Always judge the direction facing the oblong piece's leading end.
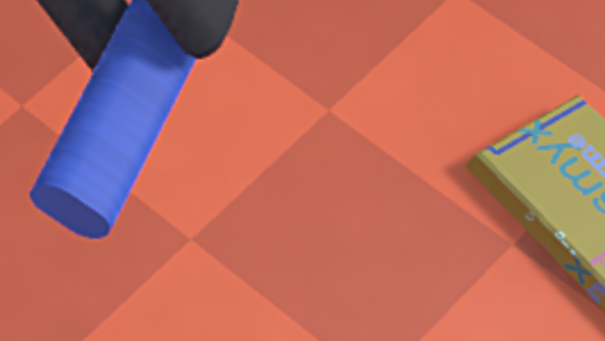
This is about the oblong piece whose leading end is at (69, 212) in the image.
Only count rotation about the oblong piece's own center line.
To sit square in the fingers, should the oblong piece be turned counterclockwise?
no
